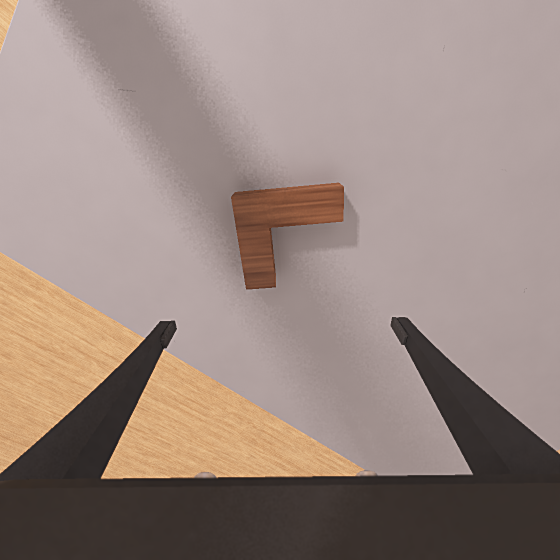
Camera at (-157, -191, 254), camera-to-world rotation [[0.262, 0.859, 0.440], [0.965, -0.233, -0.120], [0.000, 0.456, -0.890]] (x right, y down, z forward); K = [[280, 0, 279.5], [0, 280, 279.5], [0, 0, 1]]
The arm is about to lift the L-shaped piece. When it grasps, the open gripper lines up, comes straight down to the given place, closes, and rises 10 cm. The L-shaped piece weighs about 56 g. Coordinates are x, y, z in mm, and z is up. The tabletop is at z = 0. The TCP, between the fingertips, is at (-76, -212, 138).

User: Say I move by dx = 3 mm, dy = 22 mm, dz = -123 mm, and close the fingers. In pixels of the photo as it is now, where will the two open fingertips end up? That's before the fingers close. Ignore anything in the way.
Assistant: (246, 239) and (367, 236)

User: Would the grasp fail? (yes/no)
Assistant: yes
